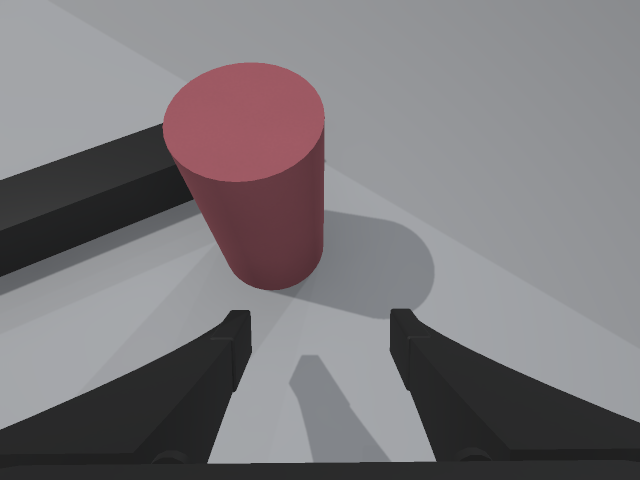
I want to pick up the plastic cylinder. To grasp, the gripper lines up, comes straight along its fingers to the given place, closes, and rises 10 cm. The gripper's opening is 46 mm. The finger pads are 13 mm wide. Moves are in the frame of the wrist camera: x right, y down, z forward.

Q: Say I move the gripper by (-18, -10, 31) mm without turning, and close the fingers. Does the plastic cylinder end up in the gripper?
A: No

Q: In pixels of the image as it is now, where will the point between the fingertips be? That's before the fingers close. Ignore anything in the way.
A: (276, 289)

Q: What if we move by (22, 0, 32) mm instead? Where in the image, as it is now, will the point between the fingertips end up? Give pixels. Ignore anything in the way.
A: (373, 313)
